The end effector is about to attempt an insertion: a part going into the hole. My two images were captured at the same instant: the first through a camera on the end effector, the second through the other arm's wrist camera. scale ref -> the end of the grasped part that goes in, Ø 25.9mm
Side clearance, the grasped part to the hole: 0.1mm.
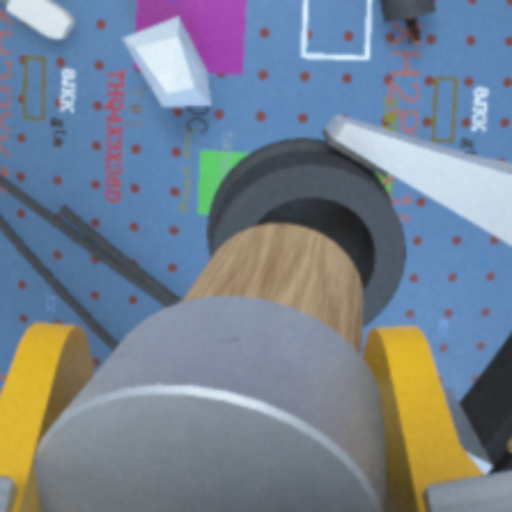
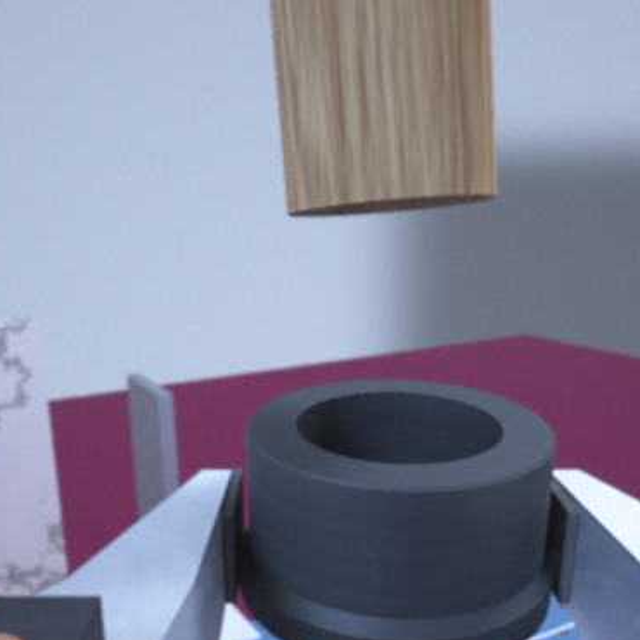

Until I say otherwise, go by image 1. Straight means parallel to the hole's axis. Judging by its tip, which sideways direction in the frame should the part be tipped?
Left

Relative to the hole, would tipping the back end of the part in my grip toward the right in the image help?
Yes

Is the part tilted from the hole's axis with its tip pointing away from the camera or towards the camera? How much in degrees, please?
3 degrees away

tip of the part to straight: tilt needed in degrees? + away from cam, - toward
-3°

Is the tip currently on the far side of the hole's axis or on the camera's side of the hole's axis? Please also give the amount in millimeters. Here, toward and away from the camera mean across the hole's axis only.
4.2 mm to the camera's side

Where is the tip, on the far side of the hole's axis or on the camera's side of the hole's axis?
camera's side

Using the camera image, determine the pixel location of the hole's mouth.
(309, 260)

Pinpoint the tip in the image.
(281, 299)

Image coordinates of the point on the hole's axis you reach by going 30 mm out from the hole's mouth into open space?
(326, 324)

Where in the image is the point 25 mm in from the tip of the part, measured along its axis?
(256, 372)

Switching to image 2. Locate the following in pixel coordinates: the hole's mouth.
(398, 423)

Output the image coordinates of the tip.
(390, 206)

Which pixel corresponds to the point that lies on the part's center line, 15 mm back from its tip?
(383, 79)

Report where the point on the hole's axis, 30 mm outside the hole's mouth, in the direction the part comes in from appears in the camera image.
(408, 177)

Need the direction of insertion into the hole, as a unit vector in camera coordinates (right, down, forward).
[0.00, 0.94, 0.34]

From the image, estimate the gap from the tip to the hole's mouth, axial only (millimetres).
26.2

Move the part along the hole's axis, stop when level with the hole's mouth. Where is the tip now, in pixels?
(384, 404)

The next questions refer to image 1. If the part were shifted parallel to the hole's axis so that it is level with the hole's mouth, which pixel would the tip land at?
(274, 247)
